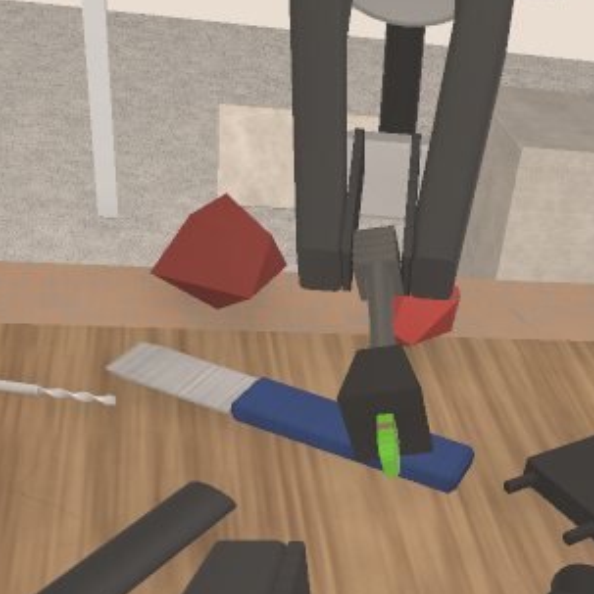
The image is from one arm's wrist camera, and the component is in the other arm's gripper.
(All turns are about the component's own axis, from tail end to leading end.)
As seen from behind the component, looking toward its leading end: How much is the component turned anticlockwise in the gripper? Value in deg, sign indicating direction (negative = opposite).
-10.0

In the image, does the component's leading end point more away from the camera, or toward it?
Toward
